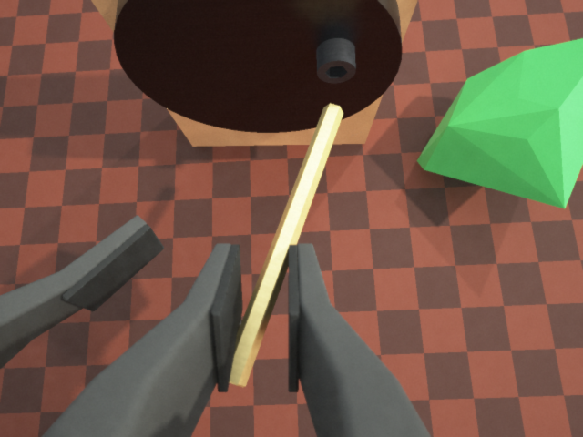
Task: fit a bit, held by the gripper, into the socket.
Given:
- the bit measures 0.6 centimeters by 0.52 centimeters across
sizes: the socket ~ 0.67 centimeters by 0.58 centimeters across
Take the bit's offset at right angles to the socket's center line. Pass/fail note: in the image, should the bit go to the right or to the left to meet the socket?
To the right

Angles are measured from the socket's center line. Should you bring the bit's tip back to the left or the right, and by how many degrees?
The left, 17.9°

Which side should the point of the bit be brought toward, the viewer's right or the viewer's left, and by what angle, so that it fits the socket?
The viewer's left, 17.9°

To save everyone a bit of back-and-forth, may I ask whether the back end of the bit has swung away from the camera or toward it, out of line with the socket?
Toward

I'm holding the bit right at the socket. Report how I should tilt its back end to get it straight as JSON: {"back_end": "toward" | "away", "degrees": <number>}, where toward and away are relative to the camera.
{"back_end": "away", "degrees": 11.3}

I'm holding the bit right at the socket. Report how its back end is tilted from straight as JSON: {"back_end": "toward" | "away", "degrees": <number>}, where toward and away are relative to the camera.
{"back_end": "toward", "degrees": 11.3}

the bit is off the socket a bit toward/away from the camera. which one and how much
away, 3.2 mm

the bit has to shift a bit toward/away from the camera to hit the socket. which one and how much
toward, 3.2 mm

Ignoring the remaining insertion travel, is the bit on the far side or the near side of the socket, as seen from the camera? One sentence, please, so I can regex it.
It is on the far side.
